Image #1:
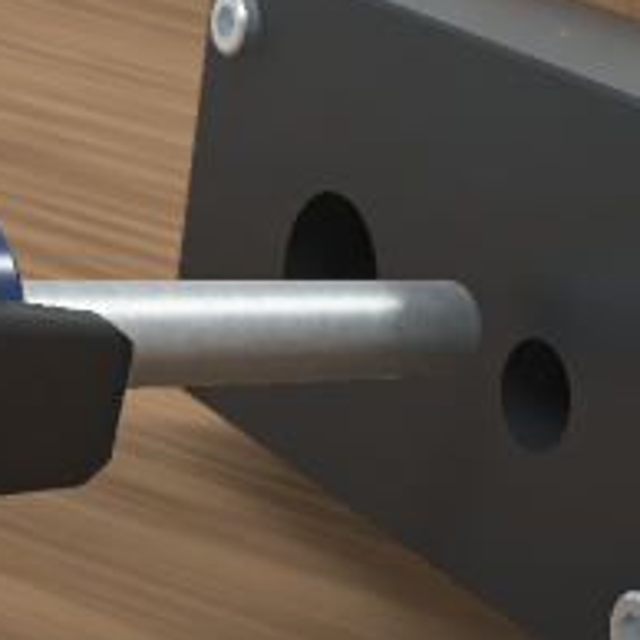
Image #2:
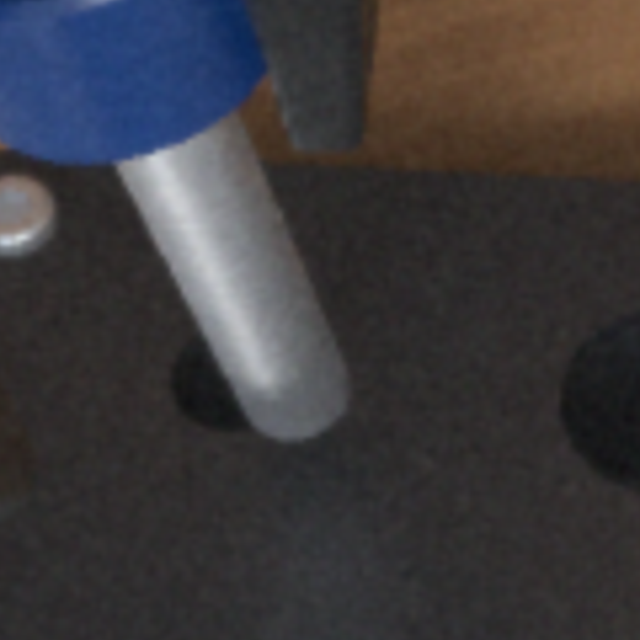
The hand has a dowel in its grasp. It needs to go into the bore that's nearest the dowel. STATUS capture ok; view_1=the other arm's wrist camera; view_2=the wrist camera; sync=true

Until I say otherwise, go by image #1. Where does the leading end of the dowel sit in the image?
x=452, y=328

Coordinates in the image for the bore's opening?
x=535, y=395

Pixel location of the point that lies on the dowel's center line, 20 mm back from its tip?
x=183, y=333

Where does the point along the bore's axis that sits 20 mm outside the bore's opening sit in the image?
x=257, y=416

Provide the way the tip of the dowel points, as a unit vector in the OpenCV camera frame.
[0.71, -0.02, 0.71]

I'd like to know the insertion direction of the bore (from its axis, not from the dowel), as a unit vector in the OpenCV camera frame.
[0.76, -0.05, 0.64]

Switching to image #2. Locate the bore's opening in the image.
x=234, y=376

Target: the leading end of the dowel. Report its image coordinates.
x=297, y=393

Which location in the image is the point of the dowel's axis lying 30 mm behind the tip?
x=144, y=70

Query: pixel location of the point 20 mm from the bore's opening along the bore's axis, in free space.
x=167, y=166

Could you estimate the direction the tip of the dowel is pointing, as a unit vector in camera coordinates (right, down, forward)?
[0.10, 0.40, 0.91]

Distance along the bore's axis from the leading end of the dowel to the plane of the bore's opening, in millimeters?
4 mm

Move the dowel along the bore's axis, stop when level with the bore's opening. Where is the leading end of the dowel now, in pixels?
x=307, y=427

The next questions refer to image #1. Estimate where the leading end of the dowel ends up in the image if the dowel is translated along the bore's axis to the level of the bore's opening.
x=500, y=326

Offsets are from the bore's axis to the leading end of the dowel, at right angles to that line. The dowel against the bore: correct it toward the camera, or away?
toward the camera

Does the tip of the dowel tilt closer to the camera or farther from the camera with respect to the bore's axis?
farther

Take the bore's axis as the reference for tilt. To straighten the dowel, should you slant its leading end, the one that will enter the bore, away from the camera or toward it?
toward
